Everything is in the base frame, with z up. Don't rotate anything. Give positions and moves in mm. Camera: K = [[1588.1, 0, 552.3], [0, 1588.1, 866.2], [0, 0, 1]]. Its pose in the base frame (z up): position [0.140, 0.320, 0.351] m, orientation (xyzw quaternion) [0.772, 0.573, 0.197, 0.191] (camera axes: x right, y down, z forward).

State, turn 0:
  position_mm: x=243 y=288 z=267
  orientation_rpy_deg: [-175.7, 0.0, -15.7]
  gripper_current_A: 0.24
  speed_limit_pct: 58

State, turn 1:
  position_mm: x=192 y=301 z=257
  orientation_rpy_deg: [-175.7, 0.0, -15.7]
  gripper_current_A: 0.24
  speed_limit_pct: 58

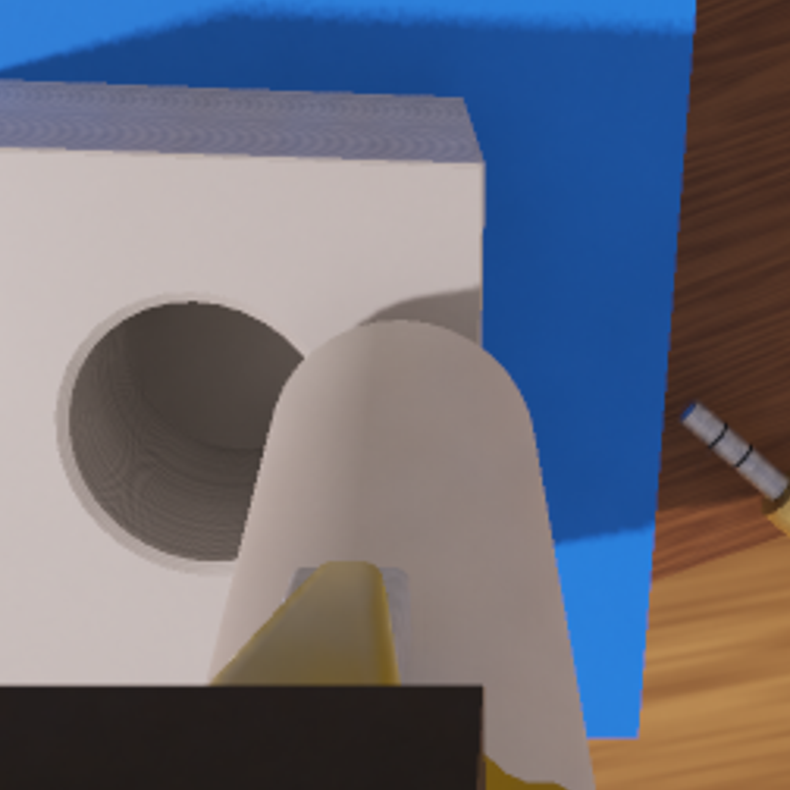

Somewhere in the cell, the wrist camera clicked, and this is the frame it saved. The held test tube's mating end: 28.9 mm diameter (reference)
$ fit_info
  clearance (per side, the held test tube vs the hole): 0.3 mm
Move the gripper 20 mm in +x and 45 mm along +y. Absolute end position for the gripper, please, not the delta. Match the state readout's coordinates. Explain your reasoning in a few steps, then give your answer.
Now at x=192 y=301 z=257
Move by x=20 y=45 z=0
x: 192 + 20 = 212
y: 301 + 45 = 346
z: 257 + 0 = 257
Answer: x=212 y=346 z=257
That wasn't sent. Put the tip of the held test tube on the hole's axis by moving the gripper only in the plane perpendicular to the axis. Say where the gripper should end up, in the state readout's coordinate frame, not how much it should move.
x=186 y=279 z=257
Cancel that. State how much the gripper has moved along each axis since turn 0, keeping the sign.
x=-51 y=13 z=-10
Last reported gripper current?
0.24 A
